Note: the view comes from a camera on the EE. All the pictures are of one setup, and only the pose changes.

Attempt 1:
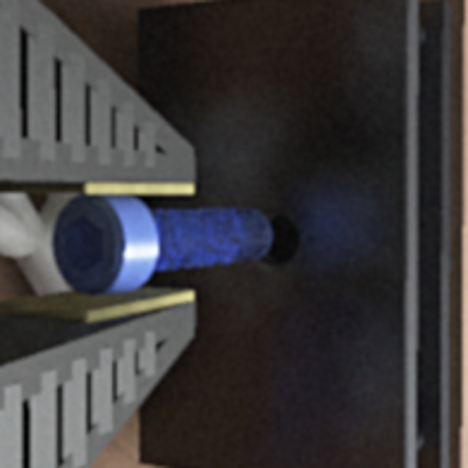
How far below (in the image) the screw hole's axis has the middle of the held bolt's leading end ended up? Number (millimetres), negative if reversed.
-1.2
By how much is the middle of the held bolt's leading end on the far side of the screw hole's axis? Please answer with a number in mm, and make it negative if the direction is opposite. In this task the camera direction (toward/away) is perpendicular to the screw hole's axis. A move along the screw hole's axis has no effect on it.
0.9
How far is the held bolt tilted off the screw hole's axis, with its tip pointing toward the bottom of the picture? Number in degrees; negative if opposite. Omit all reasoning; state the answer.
1

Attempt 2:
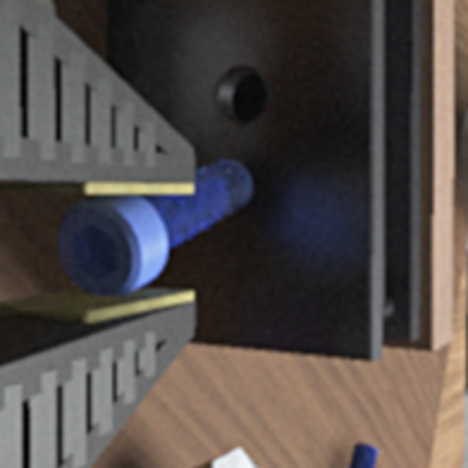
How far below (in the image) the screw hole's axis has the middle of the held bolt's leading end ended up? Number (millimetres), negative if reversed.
13.6
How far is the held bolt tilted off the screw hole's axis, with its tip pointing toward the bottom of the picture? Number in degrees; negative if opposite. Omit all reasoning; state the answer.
-13
